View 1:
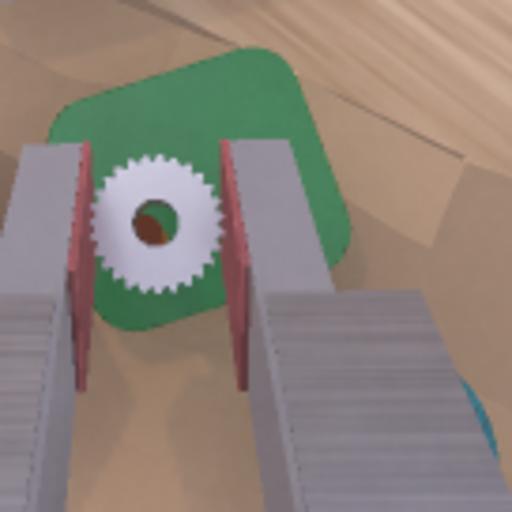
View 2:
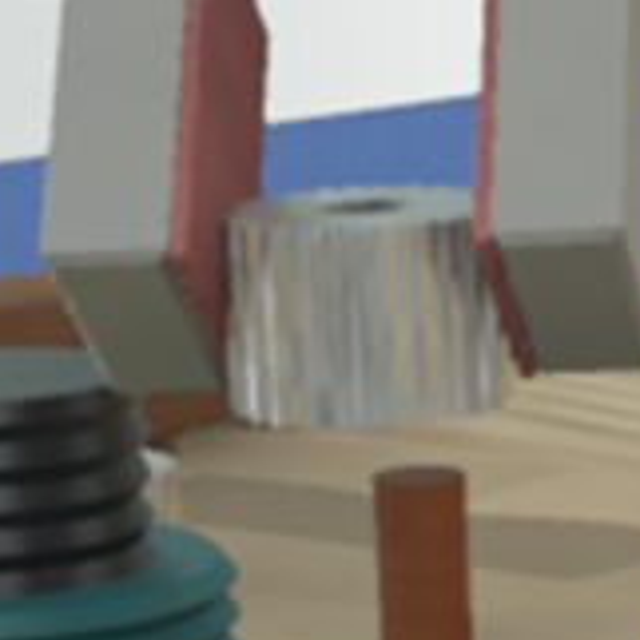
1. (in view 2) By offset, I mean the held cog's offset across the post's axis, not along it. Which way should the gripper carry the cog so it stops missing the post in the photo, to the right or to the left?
It should carry it to the right.
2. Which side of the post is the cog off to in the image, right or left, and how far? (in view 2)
Left, 3.5 mm
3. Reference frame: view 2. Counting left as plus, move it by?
-3.5 mm
